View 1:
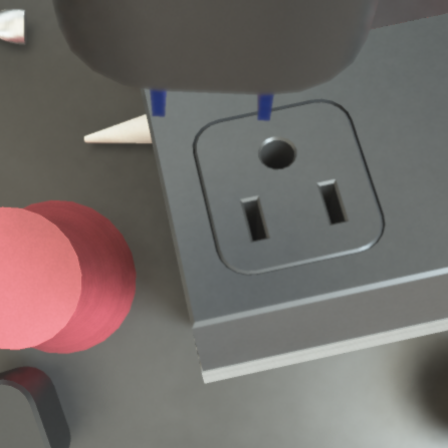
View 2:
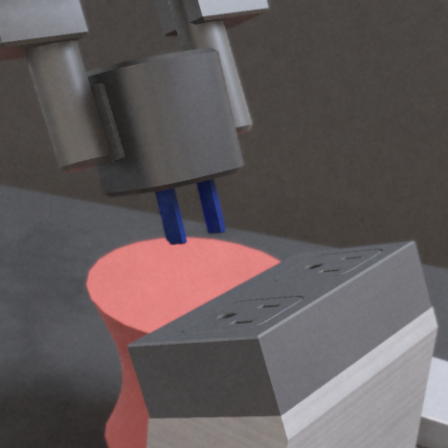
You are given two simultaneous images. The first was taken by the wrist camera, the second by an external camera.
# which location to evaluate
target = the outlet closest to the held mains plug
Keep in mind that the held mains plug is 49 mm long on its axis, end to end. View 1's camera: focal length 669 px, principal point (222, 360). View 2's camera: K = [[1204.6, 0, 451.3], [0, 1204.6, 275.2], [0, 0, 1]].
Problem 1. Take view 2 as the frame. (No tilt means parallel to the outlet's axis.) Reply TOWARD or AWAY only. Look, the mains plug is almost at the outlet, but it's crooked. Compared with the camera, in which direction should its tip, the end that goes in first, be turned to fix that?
AWAY

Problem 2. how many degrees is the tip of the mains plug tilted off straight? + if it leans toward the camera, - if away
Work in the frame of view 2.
+4°

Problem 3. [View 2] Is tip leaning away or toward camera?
toward

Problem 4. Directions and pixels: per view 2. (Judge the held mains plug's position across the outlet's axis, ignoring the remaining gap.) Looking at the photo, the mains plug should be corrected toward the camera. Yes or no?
No

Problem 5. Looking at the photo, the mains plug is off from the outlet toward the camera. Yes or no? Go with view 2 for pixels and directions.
Yes

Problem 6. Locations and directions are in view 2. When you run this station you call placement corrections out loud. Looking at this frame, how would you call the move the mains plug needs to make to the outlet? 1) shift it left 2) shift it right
2

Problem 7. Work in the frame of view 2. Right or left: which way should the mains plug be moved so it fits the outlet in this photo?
right

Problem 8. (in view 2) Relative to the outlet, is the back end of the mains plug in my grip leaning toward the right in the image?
Yes

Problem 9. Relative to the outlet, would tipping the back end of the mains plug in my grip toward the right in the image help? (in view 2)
No

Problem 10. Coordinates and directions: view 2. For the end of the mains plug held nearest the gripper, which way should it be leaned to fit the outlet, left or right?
left
